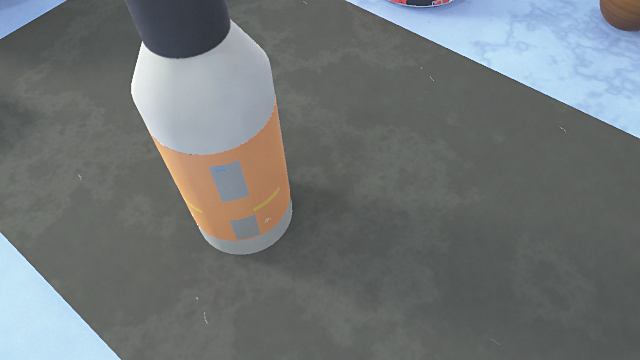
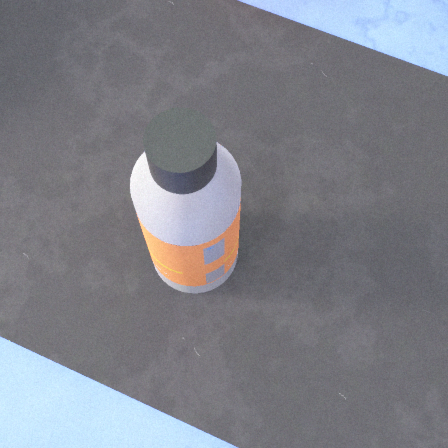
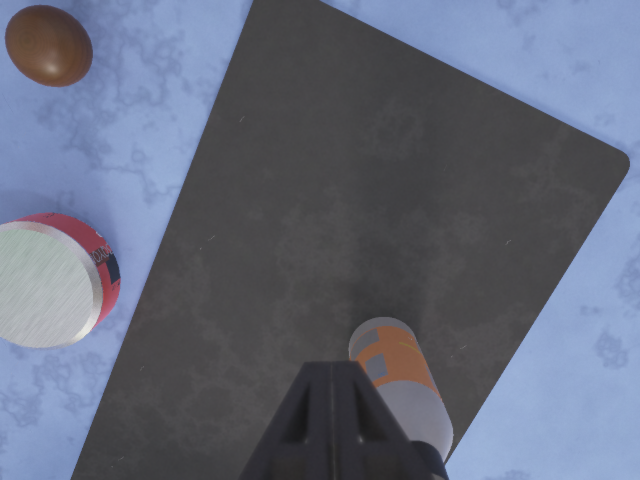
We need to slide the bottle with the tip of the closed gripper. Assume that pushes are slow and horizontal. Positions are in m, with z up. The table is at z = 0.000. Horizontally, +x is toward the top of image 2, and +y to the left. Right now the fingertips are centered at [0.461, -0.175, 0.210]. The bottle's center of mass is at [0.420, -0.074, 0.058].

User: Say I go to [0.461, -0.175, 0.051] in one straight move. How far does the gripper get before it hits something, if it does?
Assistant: All the way
